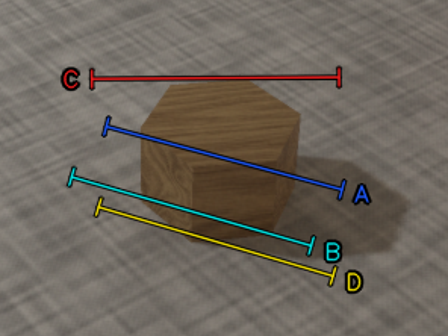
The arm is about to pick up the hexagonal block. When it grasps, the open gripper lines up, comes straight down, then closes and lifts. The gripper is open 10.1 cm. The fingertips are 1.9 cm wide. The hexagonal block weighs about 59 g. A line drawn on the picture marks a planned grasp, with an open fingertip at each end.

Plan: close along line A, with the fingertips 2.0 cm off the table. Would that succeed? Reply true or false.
true
